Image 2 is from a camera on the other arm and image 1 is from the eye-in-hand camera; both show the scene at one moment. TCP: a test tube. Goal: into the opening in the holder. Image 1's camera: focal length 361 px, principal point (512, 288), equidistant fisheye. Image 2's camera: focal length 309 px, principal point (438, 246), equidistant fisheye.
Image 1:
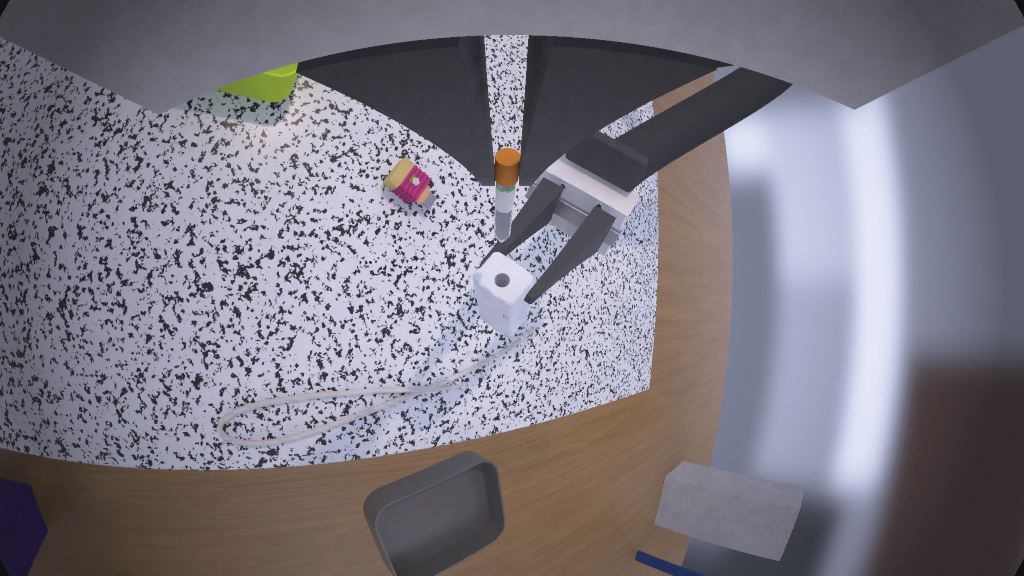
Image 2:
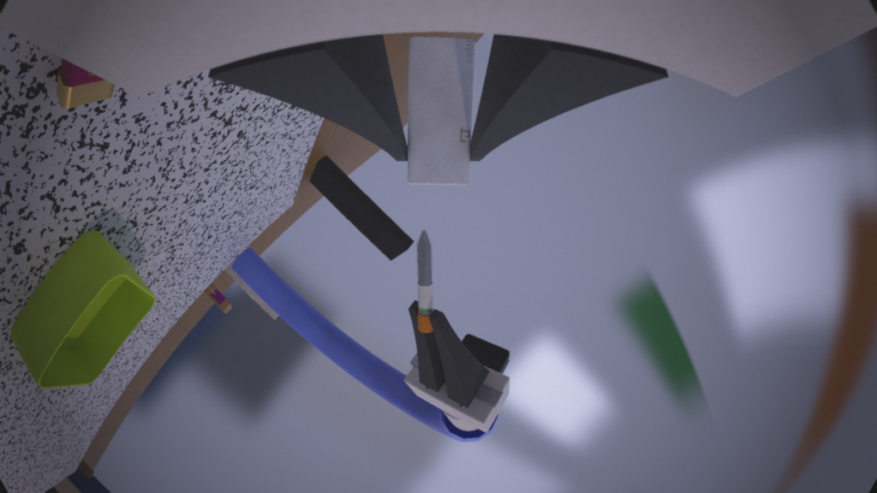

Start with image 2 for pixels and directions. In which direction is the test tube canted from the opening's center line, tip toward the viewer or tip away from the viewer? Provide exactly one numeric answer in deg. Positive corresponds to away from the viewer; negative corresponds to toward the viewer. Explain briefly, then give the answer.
Tip at (424, 229)
50 mm back along its center line: (425, 312)
If it were straight, that would be at (423, 311)
The difference has a component of 1.8 px toward the viewer
At about 1.05 px/mm, that's 1.8 / 1.05 = 1.7 mm
Its back end leans asin(1.7 / 50) = 2° that way, so its tip points away from the viewer
Final answer: 2

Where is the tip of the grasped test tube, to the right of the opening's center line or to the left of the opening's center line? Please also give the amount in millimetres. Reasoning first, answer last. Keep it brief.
Tip at (424, 229), opening at (438, 179)
Gap along the axis ≈ 23.9 mm
Pushed straight in, it lands at (424, 182)
Its miss has a component of 13.9 px to the left
Scale that way ≈ 2.07 px/mm
Offset = 13.9 / 2.07 = 6.7 mm
Final answer: 6.7 mm left

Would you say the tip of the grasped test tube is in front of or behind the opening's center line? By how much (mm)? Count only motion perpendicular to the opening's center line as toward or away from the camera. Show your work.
Image 2: tip at (424, 229), opening at (438, 179)
Image 1: tip at (501, 240), opening at (502, 280)
Let g be the gap along the axis, d the offset away from image 2's camera, and s the offset to the right in image 2
s ≈ -6.7 mm
In image 2 it looks 25.3 mm out along the axis: 0.98 g - 0.21 d = 25.3
In image 1 it looks 20.2 mm out along the axis: 0.42 g - 0.74 d - 0.52 s = 20.2
Solving: g = 23.9 mm, d = -9.0 mm
Final answer: 9.0 mm in front
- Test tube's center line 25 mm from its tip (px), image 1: (503, 212)
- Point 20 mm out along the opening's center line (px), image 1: (502, 263)
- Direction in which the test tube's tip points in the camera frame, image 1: [-0.06, 0.41, 0.91]
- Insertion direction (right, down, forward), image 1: [-0.02, 0.40, 0.92]
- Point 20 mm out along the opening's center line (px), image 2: (437, 216)
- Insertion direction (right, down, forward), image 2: [0.03, -0.91, -0.42]
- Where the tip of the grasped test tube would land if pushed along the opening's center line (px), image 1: (501, 262)
